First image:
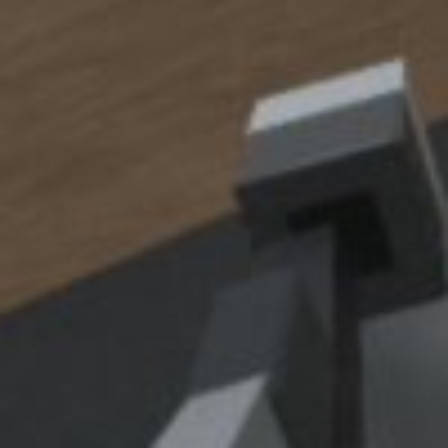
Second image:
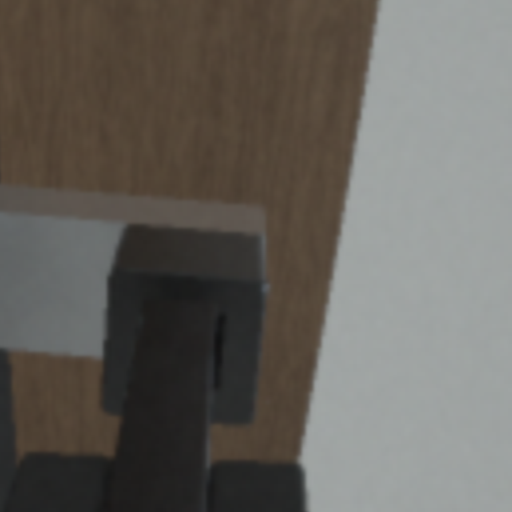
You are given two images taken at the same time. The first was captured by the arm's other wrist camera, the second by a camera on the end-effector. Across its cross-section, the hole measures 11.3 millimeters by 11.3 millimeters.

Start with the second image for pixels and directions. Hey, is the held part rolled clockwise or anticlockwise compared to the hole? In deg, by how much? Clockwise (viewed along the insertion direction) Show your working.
Across its tip, its midline runs from (142, 333) to (215, 336)
Matched to the hole, that would run from (142, 331) to (215, 338)
So it's rolled about 3° anticlockwise
So: 3° anticlockwise

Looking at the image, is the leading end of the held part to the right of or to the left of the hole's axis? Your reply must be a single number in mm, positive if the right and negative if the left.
-0.8

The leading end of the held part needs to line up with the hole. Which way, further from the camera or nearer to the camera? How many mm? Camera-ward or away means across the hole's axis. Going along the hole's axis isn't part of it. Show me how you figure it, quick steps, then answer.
The second image: tip at (178, 335), hole at (182, 349)
The first image: tip at (309, 271), hole at (342, 241)
Let g be the gap along the axis, d the offset away from the second image's camera, and s the offset to the right in the second image
s ≈ -0.8 mm
In the second image it looks -1.9 mm out along the axis: 0.35 g + 0.94 d + 0.01 s = -1.9
In the first image it looks 4.0 mm out along the axis: 0.34 g - 0.33 d - 0.88 s = 4.0
Solving: g = 5.7 mm, d = -4.1 mm
So: 4.1 mm further
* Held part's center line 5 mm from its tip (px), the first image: (308, 285)
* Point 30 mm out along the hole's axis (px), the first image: (331, 336)
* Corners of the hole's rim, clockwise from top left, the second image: (145, 307), (225, 314), (219, 390), (140, 383)
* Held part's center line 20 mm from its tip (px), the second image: (171, 396)
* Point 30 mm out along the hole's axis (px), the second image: (172, 435)
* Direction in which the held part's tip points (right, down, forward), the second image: [0.03, -0.31, 0.95]
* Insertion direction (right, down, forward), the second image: [0.03, -0.27, 0.96]
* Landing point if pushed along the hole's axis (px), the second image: (180, 321)
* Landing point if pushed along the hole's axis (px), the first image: (311, 255)

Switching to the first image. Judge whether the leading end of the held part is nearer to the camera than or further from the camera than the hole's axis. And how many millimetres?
2.3 mm further

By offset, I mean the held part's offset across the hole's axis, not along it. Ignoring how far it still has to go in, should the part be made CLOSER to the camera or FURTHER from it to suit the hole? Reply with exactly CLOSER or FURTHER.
CLOSER
